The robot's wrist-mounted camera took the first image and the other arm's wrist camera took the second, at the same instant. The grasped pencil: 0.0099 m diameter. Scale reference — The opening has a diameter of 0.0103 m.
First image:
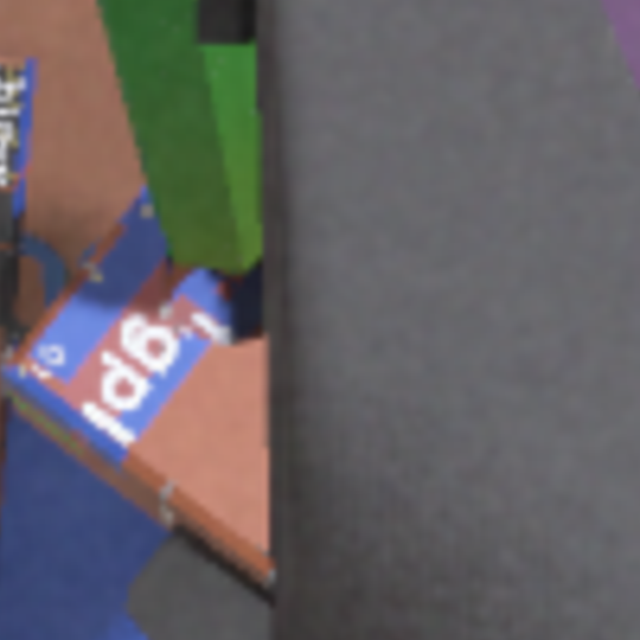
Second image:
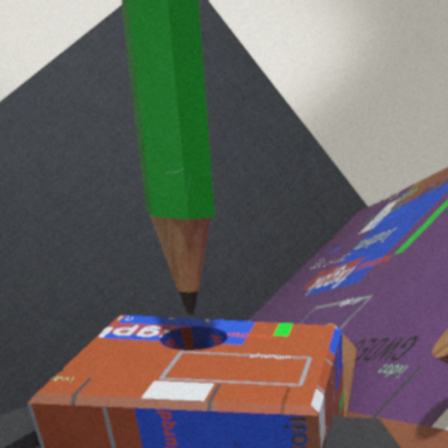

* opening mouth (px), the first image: [231, 275]
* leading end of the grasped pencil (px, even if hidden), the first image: [231, 264]
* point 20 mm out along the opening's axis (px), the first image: [232, 218]
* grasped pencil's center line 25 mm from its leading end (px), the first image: [211, 163]
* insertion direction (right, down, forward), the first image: [-0.05, 0.36, 0.93]
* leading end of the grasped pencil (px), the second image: [190, 313]
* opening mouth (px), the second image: [194, 337]
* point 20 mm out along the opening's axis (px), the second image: [174, 205]
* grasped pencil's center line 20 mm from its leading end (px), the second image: [176, 173]
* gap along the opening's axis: 4.0 mm
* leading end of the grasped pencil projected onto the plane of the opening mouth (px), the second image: [194, 337]
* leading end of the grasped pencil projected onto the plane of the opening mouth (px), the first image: [231, 275]
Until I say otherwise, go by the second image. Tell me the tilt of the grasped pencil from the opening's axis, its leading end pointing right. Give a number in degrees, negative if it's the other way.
-3
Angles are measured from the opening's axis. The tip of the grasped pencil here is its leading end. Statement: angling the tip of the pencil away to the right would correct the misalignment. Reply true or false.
true
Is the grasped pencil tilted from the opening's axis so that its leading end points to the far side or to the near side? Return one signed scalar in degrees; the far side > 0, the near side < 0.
-5
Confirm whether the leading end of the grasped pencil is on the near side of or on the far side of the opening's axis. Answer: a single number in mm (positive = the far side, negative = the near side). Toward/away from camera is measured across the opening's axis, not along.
0.0
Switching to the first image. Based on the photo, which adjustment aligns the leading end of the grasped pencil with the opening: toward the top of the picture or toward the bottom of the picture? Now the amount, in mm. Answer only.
0.0 mm
